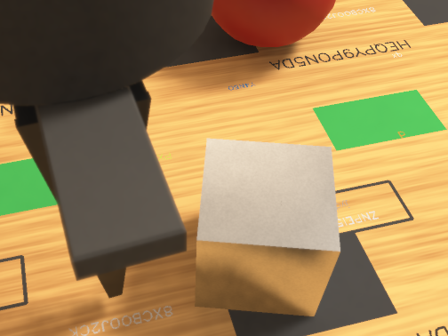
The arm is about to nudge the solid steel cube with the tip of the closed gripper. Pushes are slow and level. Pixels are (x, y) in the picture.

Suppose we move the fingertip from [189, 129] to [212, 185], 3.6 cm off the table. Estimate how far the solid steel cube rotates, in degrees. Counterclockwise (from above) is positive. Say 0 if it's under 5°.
15
